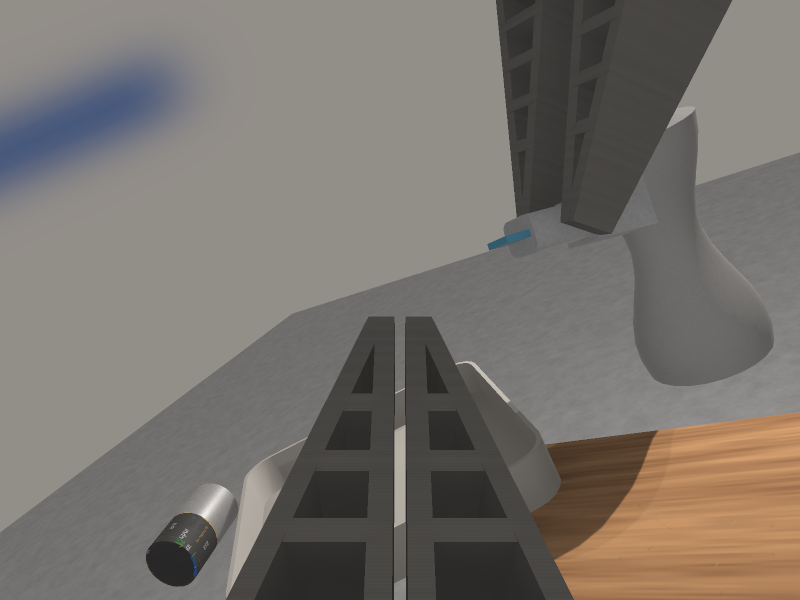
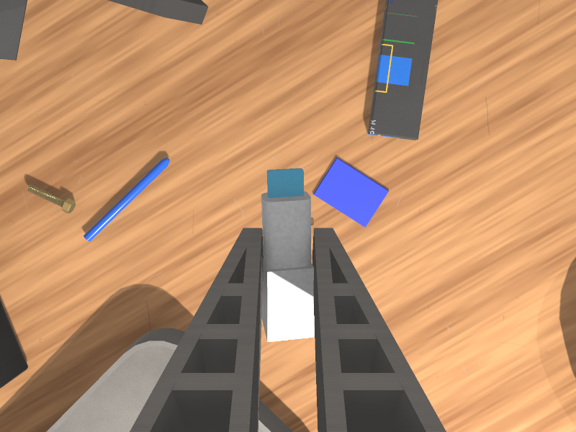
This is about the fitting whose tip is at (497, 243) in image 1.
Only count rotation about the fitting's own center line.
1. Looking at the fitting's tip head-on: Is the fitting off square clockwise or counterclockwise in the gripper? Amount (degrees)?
9° counterclockwise
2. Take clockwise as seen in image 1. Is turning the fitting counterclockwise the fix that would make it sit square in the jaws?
no
